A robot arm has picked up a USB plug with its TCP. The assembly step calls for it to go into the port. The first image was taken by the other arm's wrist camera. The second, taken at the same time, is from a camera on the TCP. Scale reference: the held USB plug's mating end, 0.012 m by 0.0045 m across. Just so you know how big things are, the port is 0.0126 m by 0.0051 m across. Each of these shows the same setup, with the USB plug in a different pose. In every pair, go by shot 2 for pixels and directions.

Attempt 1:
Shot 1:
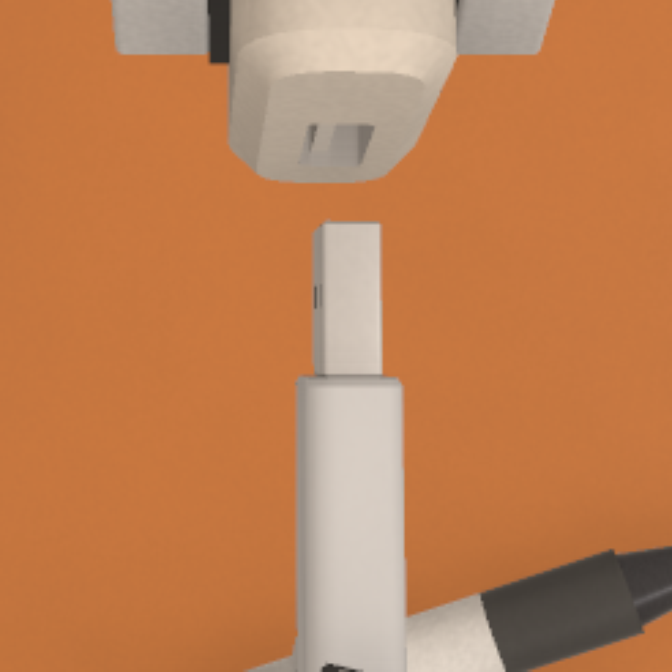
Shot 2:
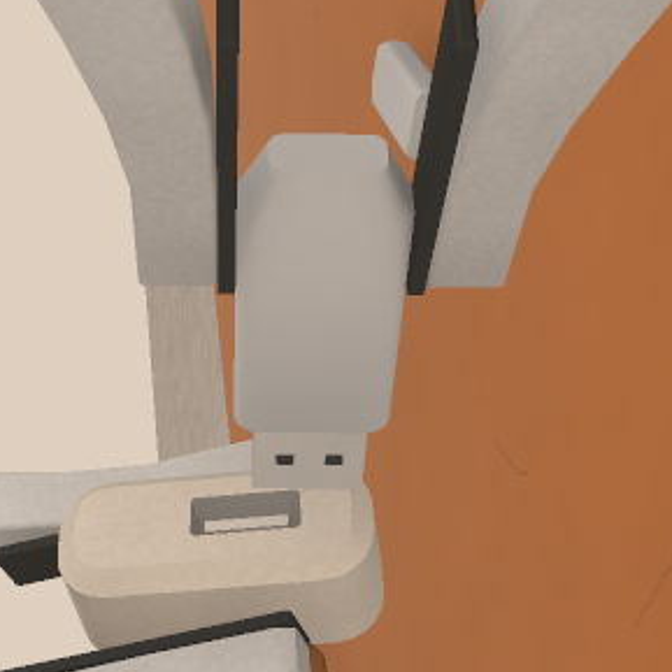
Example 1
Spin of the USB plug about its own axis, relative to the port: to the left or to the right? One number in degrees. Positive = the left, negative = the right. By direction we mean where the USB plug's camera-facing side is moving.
0

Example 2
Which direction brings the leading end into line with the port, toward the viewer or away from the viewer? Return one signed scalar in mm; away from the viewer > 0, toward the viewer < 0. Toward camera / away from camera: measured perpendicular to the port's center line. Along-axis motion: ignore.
-0.1

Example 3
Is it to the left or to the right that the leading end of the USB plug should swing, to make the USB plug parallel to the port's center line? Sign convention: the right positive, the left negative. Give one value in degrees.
9

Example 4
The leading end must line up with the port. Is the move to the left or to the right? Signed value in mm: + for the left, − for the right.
7.6
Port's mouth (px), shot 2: (245, 512)
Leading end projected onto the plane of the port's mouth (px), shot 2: (311, 496)
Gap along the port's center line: 4.6 mm

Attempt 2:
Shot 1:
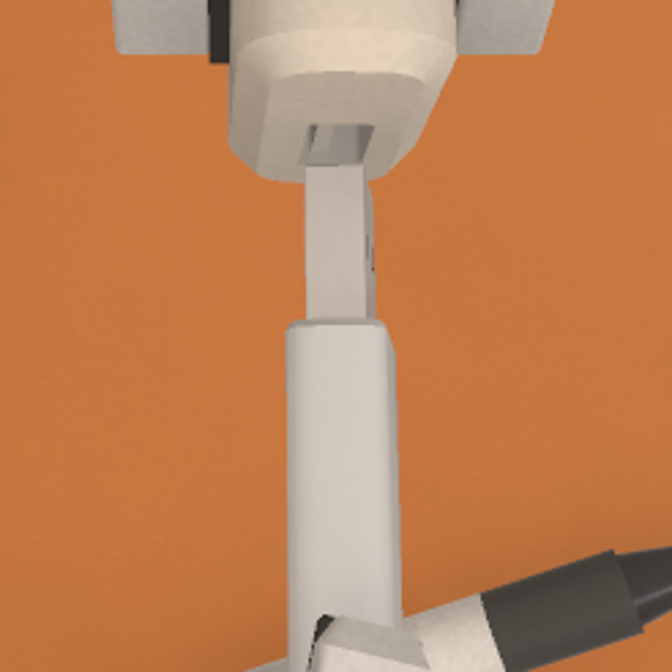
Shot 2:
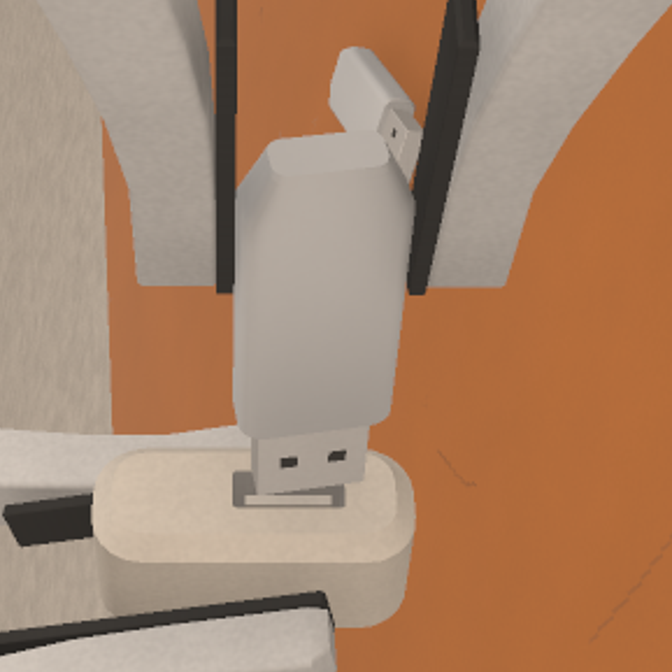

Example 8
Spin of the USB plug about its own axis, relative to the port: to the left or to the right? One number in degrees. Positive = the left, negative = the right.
-9

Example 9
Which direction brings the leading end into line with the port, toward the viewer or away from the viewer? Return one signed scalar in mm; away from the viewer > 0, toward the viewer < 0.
-0.6

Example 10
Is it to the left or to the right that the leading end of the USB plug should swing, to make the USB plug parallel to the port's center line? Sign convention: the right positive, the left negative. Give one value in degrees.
0

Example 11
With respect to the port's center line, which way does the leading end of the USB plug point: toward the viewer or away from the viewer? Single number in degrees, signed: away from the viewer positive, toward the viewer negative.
0

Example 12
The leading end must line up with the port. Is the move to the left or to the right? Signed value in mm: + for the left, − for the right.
1.9
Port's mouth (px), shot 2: (288, 489)
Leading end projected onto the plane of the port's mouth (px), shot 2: (306, 485)
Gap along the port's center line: 2.3 mm

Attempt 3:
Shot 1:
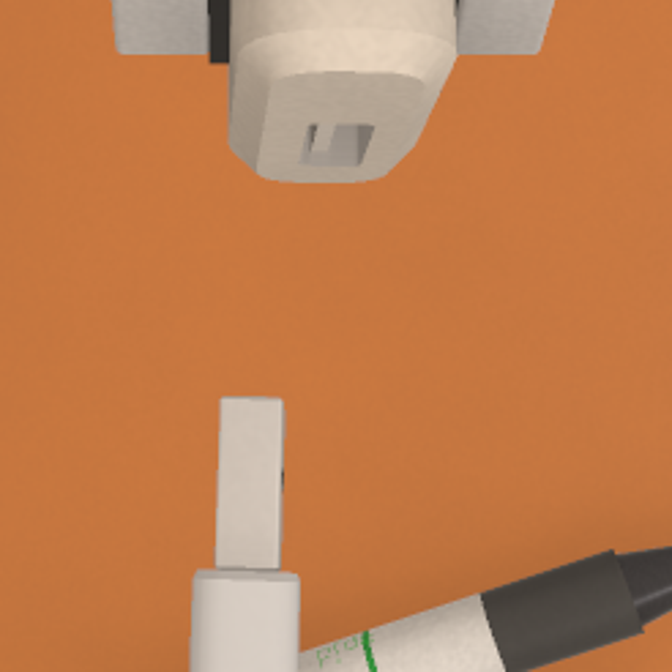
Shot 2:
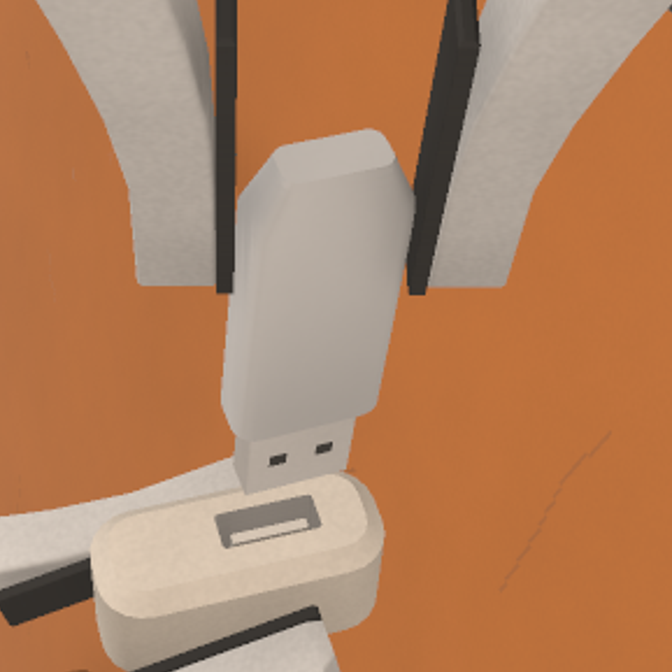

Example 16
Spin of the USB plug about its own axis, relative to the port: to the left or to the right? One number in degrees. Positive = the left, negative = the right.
-4

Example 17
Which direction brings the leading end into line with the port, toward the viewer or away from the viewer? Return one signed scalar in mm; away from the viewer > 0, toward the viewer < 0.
5.9

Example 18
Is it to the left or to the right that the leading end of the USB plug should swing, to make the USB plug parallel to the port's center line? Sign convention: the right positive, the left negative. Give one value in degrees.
3

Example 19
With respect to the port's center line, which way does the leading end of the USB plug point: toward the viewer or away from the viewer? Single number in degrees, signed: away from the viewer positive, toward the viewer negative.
1

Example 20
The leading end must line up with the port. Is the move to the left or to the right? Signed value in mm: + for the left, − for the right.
2.2
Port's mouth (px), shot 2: (267, 521)
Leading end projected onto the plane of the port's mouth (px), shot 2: (284, 563)
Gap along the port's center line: 19.7 mm

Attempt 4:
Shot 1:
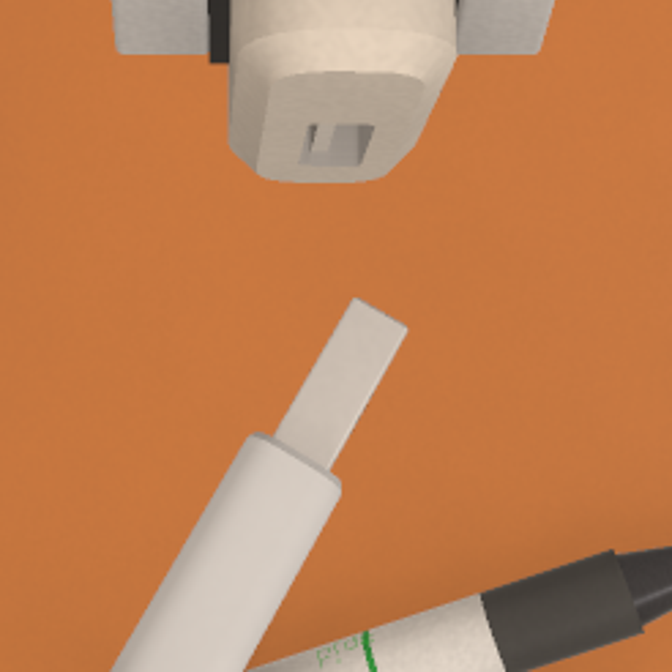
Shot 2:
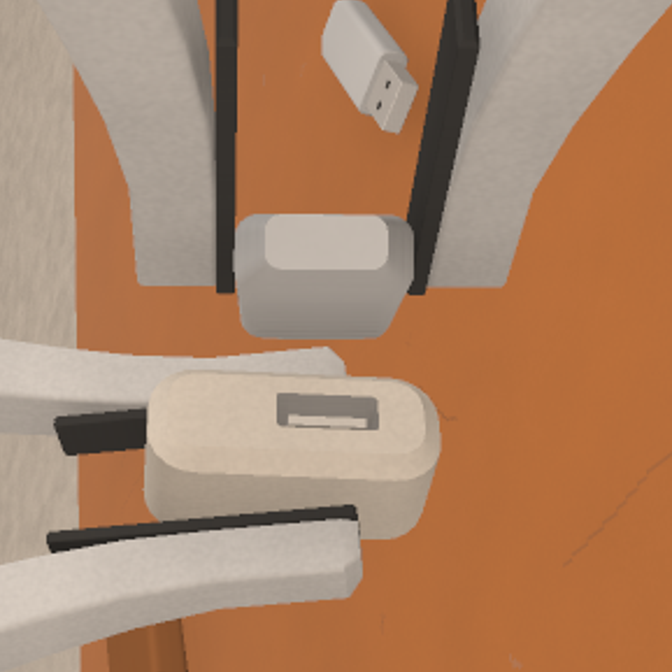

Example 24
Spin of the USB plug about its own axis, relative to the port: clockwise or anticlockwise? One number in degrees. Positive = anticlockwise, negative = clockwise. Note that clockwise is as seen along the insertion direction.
0

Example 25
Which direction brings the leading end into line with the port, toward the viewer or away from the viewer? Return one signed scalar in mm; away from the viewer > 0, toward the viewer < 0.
-1.5

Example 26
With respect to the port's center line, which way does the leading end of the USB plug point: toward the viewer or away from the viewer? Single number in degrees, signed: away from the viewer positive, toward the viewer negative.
31

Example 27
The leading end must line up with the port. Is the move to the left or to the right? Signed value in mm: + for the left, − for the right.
-3.8
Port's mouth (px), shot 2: (327, 411)
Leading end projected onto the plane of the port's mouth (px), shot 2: (299, 395)
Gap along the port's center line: 14.9 mm

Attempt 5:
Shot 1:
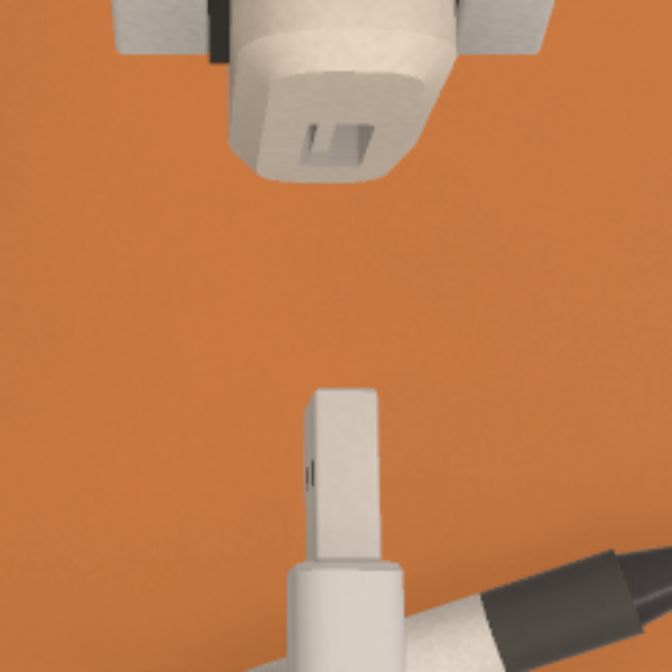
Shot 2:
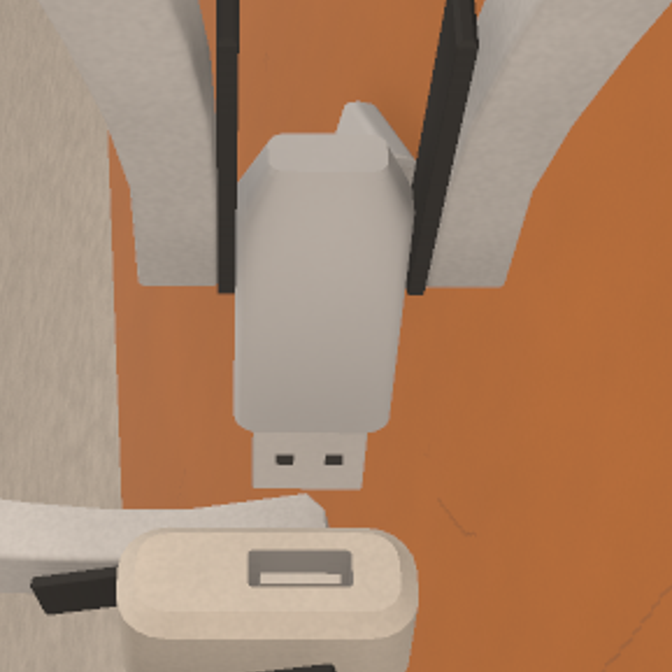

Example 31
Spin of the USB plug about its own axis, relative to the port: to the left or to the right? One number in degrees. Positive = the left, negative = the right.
0

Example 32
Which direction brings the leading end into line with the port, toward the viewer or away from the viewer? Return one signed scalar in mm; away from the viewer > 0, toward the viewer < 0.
0.0

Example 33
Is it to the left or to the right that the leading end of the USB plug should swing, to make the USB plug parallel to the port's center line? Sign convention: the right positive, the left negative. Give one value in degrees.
0

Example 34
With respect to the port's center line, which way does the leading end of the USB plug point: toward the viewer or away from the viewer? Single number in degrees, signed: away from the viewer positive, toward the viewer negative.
0

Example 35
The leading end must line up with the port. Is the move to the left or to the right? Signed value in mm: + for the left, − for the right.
0.0
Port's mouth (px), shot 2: (300, 568)
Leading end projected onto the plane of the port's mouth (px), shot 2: (300, 568)
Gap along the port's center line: 19.4 mm
